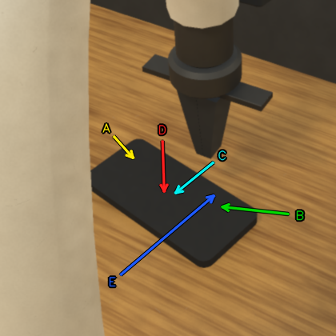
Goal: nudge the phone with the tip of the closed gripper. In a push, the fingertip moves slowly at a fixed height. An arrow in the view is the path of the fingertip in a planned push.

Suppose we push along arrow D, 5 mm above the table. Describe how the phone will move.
It slides, and turns counterclockwise by about 10° (seen from above).
